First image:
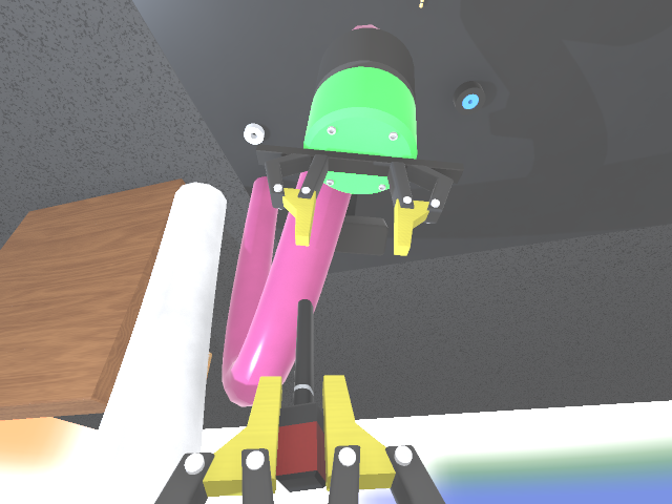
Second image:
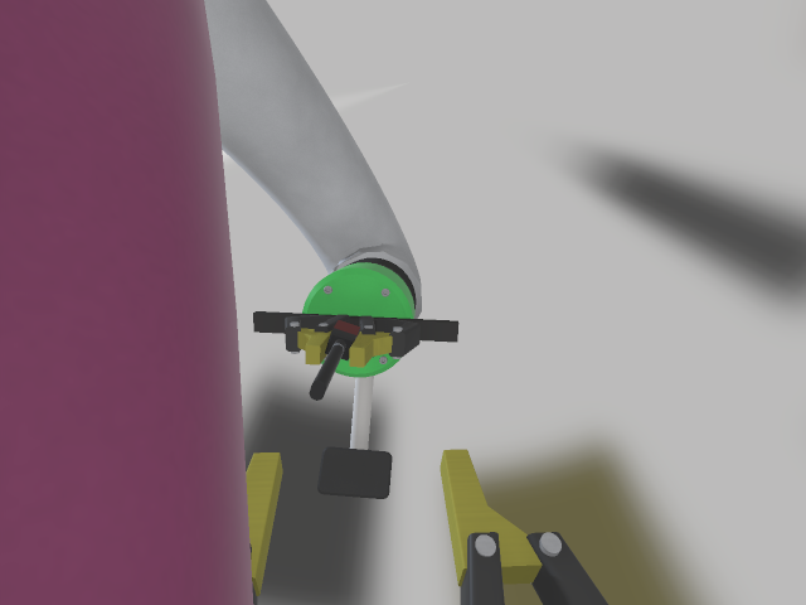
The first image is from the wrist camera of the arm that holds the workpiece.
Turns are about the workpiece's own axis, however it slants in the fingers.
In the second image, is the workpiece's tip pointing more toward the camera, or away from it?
toward
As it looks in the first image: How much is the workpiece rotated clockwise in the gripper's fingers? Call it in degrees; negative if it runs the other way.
-17
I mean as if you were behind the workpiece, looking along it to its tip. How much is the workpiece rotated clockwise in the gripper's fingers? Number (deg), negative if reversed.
-17
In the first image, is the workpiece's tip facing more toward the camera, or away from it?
away
